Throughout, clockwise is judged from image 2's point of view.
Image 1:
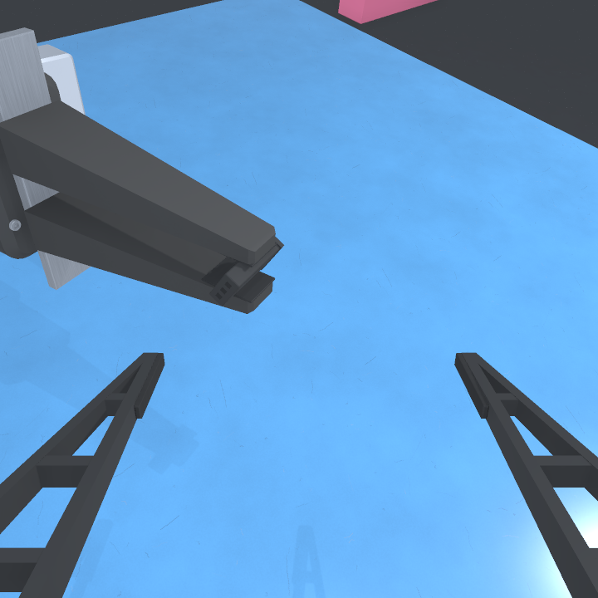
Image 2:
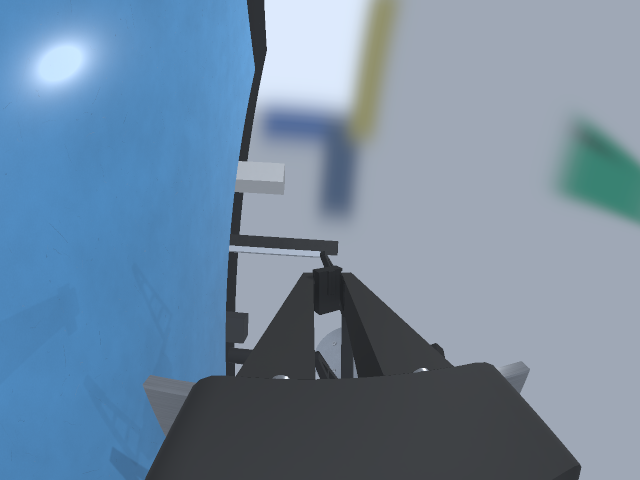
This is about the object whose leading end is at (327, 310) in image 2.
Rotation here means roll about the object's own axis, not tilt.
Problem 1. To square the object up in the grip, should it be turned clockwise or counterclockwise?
clockwise
